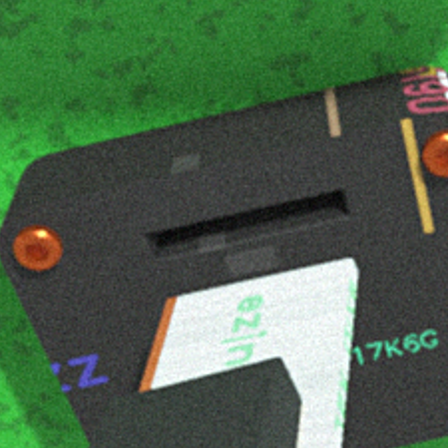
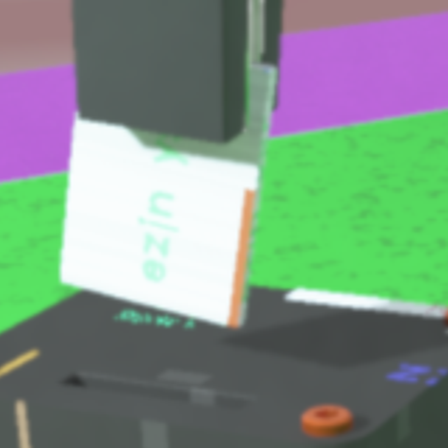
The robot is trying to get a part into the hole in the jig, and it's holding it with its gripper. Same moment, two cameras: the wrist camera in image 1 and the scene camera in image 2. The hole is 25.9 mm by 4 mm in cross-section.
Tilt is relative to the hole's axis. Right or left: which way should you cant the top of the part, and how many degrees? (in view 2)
Left, 11 degrees
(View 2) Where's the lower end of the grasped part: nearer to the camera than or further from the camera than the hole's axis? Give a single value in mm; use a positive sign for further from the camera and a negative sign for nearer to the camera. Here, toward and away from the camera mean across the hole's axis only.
+2.5
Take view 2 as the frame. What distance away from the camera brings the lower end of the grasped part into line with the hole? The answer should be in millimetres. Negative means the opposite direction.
-2.5
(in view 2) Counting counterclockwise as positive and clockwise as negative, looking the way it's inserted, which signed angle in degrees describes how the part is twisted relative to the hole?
6°
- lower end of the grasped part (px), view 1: (261, 284)
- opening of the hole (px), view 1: (247, 225)
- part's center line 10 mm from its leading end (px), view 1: (249, 341)
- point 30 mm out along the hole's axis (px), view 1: (246, 372)
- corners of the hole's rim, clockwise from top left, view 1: (145, 235), (342, 190), (349, 216), (155, 261)
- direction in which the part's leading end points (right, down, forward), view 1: [0.05, -0.63, 0.78]
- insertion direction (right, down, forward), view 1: [-0.10, -0.53, 0.84]
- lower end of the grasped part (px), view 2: (151, 302)
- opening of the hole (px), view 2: (156, 390)
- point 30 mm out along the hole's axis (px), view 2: (135, 154)
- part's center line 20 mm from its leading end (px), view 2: (169, 145)
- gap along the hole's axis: 10.6 mm
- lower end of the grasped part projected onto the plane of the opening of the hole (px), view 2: (158, 383)
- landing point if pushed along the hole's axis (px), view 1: (260, 239)
